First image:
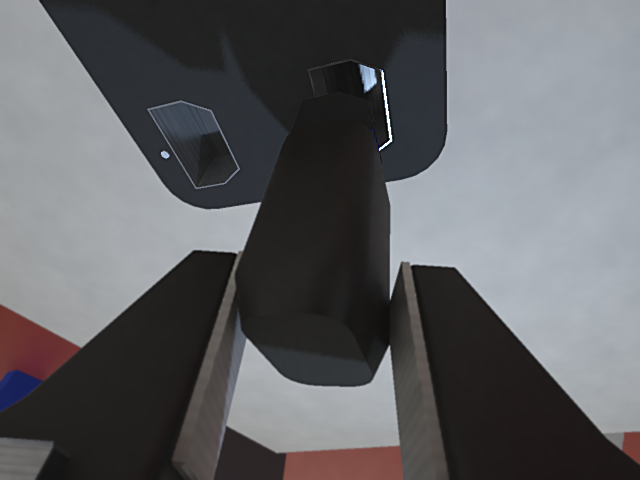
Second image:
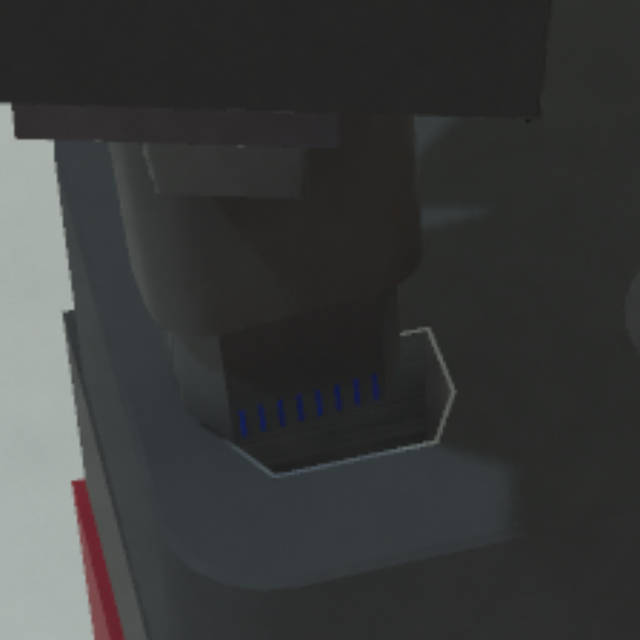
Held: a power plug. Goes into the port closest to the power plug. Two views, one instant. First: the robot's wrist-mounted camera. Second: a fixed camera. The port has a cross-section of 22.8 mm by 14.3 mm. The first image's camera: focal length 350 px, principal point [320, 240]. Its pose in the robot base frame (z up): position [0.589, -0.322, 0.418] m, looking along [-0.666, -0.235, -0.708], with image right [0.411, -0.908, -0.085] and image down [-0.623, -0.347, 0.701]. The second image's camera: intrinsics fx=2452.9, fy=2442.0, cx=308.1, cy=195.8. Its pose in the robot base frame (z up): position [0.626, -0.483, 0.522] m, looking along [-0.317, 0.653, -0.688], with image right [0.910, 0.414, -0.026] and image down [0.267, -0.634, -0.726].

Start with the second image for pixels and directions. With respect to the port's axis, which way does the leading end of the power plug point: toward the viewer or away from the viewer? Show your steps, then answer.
Leading end at [291, 375]
20 mm back along its center line: [272, 222]
If it were straight, that would be at [284, 229]
The difference has a component of 8.3 px away from the viewer
At about 7.49 px/mm, that's 8.3 / 7.49 = 1.1 mm
Its rear end leans asin(1.1 / 20) = 3° that way, so its leading end points toward the viewer
Final answer: toward
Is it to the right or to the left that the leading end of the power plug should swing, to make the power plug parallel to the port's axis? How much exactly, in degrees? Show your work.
Leading end at [291, 375]
20 mm back along its center line: [272, 222]
If it were straight, that would be at [284, 229]
The difference has a component of 12.3 px to the left
At about 10.81 px/mm, that's 12.3 / 10.81 = 1.1 mm
Its rear end leans asin(1.1 / 20) = 3° that way, so its leading end points to the right
Final answer: 3° left
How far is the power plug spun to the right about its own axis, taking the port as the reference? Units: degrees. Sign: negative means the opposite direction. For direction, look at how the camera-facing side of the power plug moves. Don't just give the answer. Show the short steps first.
Across its leading end, its midline runs from [183, 404] to [397, 346]
Matched to the port, that would run from [181, 401] to [399, 349]
So it's rolled about 3° to the right
Final answer: +3
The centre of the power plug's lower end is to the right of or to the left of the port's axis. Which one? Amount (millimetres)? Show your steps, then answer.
Leading end at [291, 375], port at [336, 404]
Gap along the axis ≈ 2.9 mm
Pushed straight in, it lands at [292, 394]
Its miss has a component of 43.6 px to the left
Scale that way ≈ 10.15 px/mm
Offset = 43.6 / 10.15 = 4.3 mm
Final answer: 4.3 mm left
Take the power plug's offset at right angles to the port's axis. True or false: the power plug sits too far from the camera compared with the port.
True
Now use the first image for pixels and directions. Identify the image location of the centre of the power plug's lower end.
[346, 138]
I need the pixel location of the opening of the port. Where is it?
[353, 114]
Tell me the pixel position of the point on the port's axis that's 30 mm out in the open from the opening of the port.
[350, 196]
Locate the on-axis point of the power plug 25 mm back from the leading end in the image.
[334, 213]
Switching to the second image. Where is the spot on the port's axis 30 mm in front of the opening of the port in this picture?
[329, 182]
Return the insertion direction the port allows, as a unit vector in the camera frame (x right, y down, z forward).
[0.03, 0.73, 0.69]
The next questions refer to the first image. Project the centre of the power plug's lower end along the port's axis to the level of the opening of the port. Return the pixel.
[346, 132]
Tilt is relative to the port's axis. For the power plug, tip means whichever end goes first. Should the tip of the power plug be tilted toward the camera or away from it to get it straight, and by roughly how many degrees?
Away from the camera, 3°
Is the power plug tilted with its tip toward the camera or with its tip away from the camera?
It's tilted 3° with its tip toward the camera.
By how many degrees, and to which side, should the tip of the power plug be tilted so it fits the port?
3° to the left
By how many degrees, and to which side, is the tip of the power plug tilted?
3° to the right
